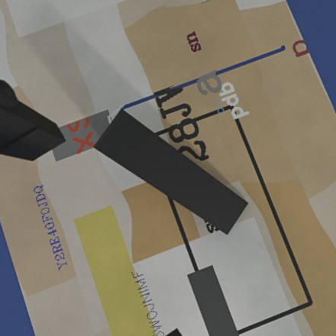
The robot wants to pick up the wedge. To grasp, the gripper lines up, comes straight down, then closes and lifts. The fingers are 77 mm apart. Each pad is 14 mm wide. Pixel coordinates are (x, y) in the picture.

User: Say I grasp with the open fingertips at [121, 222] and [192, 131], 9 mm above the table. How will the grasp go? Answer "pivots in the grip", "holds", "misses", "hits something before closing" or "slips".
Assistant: holds
